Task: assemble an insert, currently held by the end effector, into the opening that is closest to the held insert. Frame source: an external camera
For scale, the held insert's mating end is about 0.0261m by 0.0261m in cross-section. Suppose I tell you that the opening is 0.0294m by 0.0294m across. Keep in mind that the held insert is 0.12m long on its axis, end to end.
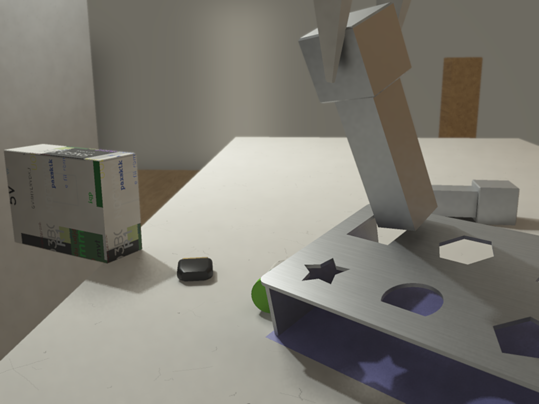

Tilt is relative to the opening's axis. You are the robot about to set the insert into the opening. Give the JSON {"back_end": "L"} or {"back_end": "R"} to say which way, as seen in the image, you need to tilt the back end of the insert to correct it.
{"back_end": "R"}

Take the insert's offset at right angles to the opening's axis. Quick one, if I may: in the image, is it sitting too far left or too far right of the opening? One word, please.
right

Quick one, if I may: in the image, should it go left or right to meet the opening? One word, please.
left

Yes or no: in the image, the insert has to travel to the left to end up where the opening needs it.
Yes

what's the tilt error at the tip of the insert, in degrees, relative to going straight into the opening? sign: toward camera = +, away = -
-2°

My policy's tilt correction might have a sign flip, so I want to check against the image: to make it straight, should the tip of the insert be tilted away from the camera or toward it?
The tip should be tilted toward the camera.

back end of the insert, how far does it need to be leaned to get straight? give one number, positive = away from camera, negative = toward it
+2°
